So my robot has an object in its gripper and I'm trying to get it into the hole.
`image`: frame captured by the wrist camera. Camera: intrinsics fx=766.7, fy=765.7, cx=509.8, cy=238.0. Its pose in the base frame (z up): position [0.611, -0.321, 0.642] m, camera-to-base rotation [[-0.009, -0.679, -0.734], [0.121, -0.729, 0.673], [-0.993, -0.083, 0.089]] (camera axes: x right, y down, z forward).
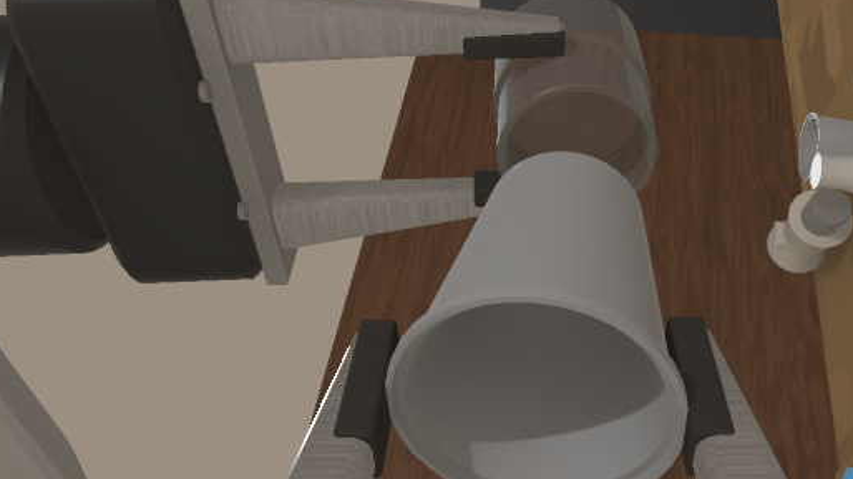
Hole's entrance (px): [576, 156]
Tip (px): [564, 220]
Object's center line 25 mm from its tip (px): [551, 298]
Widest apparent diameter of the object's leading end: 154 px
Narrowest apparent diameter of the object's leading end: 128 px
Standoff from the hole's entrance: 30 mm
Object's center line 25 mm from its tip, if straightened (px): [570, 308]
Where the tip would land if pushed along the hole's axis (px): [558, 138]

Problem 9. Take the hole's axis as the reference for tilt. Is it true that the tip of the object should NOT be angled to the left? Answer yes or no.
no

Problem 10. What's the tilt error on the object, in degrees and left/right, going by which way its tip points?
7° right

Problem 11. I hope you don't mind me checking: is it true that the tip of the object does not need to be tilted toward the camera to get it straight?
No

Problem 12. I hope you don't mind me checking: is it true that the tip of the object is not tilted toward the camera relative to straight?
Yes

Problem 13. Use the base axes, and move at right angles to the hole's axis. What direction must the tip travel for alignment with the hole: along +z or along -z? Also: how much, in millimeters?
4 mm -z

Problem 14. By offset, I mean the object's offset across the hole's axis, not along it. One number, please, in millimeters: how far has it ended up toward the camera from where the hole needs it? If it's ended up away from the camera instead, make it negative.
+5 mm

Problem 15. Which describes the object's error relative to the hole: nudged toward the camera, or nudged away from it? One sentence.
It's nudged toward the camera.

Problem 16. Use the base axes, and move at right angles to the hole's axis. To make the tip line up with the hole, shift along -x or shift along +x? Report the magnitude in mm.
5 mm -x

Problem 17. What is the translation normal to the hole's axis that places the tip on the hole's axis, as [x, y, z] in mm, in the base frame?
[-4.9, -0.2, -4.4]

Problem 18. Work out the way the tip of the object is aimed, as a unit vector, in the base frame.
[-0.22, 0.98, -0.03]

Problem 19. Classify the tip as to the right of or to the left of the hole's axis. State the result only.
Left

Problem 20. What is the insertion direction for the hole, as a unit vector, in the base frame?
[-0.13, 0.99, 0.11]
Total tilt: 9°
